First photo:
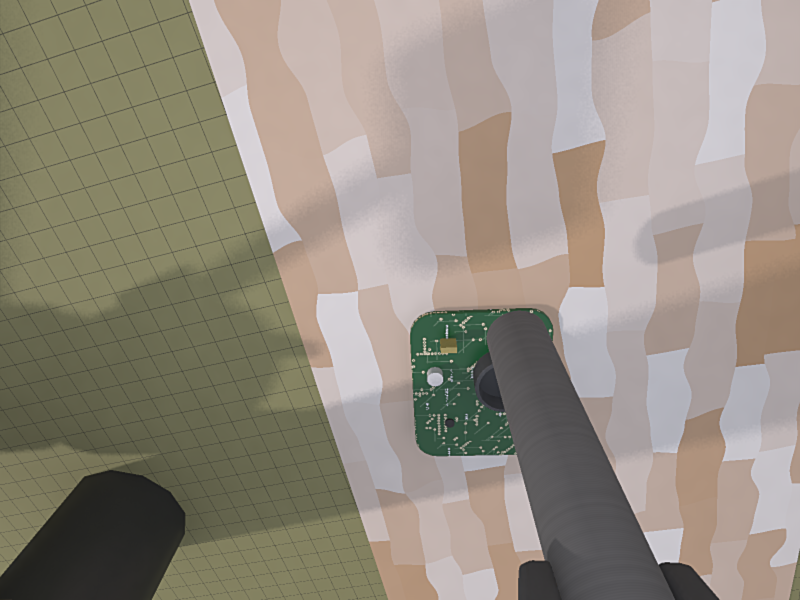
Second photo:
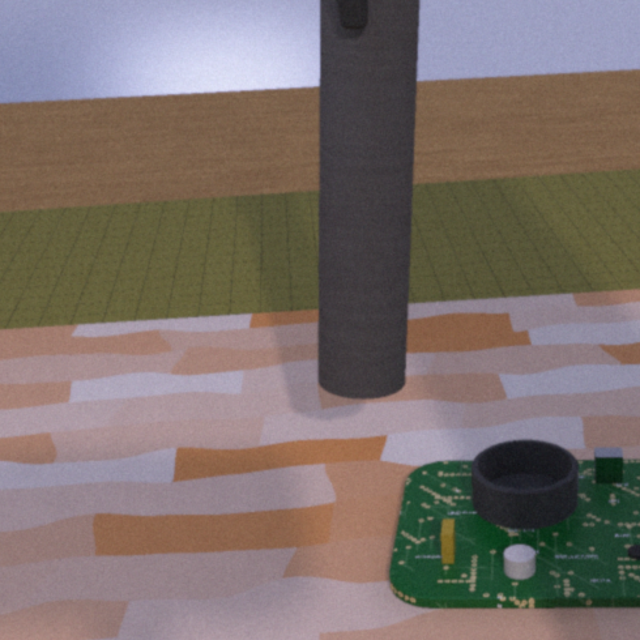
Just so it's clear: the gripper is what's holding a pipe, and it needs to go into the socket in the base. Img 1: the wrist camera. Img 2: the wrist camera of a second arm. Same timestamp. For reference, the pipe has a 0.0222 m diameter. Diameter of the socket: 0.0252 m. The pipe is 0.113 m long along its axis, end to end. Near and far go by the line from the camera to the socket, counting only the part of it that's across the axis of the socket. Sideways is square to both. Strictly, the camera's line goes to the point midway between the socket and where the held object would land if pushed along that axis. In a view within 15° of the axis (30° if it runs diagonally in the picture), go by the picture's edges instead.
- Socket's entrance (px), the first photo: [506, 387]
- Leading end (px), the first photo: [516, 336]
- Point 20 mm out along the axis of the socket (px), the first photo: [514, 414]
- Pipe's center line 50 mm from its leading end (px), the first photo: [551, 433]
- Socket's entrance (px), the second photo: [524, 464]
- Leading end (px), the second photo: [361, 380]
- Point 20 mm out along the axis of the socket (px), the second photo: [524, 397]
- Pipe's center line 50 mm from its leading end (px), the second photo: [366, 190]
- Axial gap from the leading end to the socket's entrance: 26 mm
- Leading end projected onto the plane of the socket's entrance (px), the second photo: [368, 469]
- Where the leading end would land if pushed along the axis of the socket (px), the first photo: [505, 306]
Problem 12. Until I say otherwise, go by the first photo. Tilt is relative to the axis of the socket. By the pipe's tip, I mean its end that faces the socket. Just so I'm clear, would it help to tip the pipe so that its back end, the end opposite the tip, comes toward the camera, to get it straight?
Yes
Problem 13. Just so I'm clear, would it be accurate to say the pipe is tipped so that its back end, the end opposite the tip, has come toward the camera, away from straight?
No
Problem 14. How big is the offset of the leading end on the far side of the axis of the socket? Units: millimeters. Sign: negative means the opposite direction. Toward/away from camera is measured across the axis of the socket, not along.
-40
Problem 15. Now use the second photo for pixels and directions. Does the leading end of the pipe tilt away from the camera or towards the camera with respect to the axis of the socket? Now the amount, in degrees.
Towards, 1°
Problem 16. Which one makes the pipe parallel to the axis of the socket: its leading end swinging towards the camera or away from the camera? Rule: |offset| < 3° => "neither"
neither
